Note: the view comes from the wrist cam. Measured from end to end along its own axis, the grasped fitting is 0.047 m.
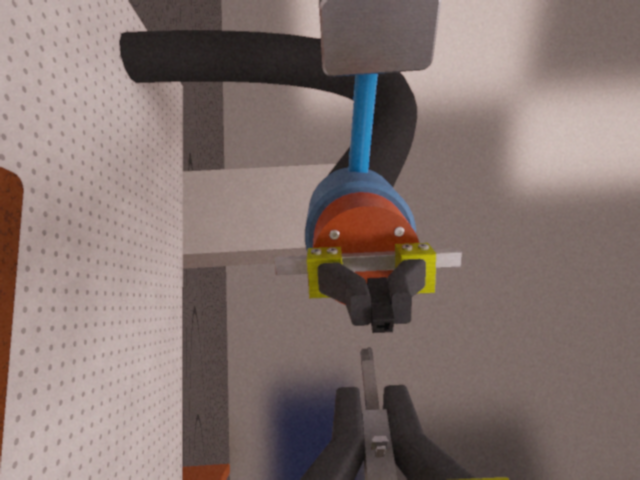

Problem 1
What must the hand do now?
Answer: Tilt the grasped fitting's tail end 3° nearer to the camera, pivoting on its leading end. Shift the grasped fitting 7.9 mm to the right. Then slide it straight in.

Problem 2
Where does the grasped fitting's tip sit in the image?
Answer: [365, 349]

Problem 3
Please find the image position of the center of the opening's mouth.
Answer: [383, 327]

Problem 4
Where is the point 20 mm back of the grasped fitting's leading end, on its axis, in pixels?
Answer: [371, 401]

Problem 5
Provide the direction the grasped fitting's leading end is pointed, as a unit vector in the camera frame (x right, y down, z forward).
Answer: [-0.03, -0.69, 0.73]

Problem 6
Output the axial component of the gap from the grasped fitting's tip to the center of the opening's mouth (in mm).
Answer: 8.9 mm

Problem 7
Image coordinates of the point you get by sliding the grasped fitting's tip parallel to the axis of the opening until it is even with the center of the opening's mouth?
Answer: [363, 329]
